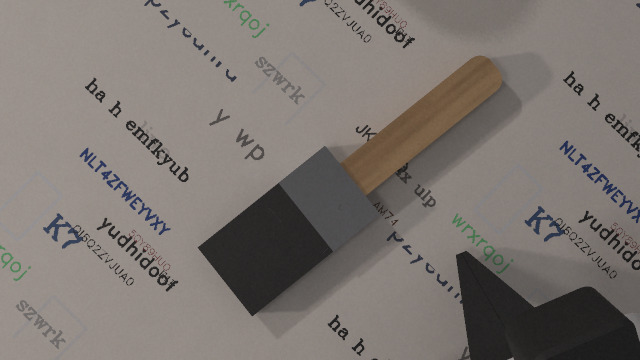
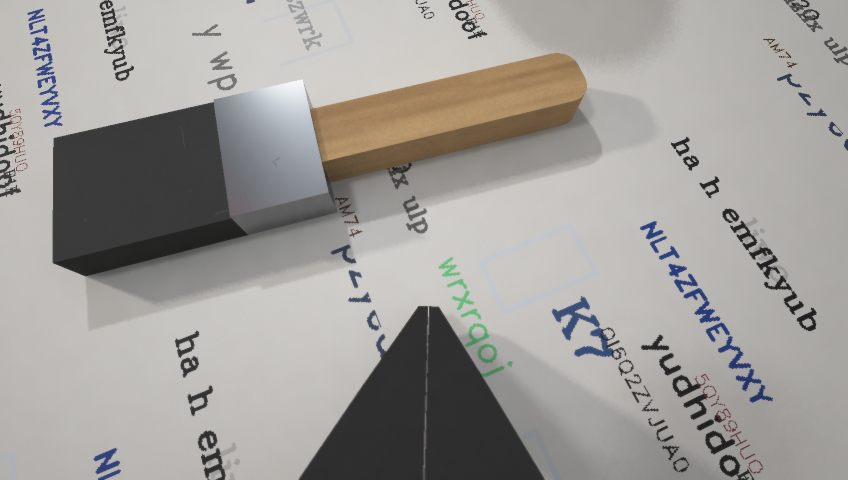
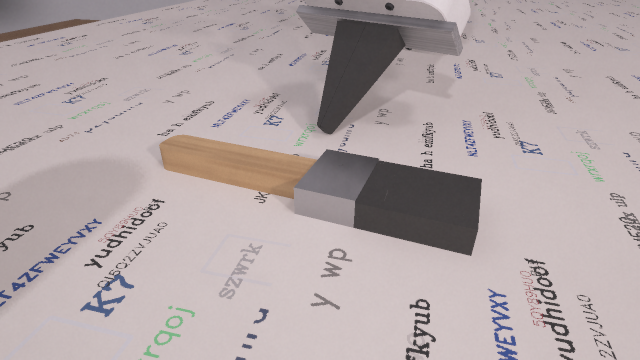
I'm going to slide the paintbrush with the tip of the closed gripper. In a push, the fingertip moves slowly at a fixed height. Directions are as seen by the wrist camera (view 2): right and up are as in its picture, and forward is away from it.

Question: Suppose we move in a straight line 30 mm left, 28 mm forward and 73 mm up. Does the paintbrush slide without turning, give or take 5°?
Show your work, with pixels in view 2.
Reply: The push goes from [428, 323] to [333, 76].
In view 2, it goes mostly up.
The center of mass is at [301, 150]. Projected to the push's height, it's at [302, 154].
The push's line passes right of the center of mass.
Pushing up, right of the center of mass, turns it counterclockwise.
Answer: No.

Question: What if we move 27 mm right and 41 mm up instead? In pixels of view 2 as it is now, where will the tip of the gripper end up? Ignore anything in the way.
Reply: [533, 161]

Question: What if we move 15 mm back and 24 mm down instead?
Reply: [428, 441]
